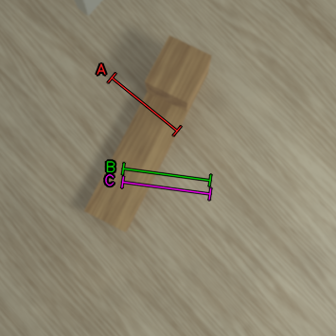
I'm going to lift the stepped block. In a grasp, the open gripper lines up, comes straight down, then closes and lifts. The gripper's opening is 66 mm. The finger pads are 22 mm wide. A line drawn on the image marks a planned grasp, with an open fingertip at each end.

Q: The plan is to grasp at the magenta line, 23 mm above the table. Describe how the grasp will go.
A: The fingers miss it, and close on air.
